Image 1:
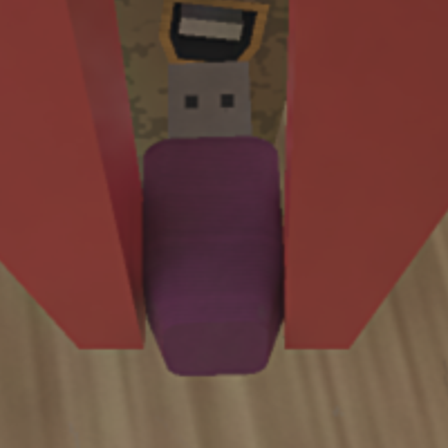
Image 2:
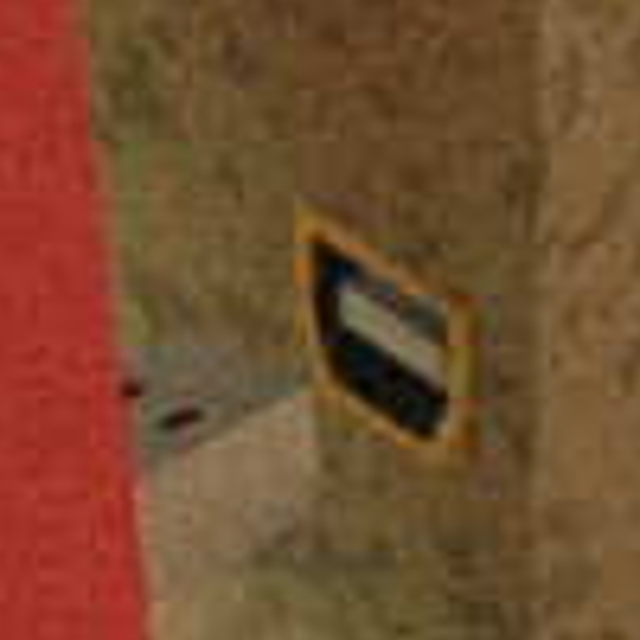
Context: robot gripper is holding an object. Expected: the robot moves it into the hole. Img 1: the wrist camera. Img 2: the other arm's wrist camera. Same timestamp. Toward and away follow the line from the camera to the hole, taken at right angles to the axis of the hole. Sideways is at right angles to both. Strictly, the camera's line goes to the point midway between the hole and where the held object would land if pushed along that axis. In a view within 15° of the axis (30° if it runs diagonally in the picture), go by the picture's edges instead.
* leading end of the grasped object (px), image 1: (209, 88)
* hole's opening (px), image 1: (210, 34)
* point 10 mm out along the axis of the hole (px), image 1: (211, 107)
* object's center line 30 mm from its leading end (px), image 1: (215, 322)
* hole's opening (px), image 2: (380, 344)
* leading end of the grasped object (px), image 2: (257, 424)
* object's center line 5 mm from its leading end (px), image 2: (172, 473)
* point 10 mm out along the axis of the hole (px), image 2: (212, 452)
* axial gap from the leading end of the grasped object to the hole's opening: 0.0072 m
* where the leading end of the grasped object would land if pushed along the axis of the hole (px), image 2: (378, 347)
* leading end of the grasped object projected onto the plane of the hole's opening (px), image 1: (209, 36)
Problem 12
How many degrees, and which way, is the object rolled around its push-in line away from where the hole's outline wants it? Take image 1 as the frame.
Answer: 10° counterclockwise.
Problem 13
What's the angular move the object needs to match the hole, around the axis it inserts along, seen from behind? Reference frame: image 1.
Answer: 10 degrees clockwise
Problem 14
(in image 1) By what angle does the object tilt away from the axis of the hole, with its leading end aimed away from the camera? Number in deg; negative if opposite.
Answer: 4
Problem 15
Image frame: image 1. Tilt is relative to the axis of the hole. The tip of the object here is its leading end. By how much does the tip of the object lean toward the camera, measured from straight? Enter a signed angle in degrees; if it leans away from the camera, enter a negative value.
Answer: -4°
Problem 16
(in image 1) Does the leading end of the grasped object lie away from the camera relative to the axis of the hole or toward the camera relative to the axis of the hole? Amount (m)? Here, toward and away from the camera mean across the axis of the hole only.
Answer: away, 0.0002 m
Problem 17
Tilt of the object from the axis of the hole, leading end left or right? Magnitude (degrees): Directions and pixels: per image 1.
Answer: left, 1°
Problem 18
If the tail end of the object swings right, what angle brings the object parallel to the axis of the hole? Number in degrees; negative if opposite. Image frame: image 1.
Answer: -1
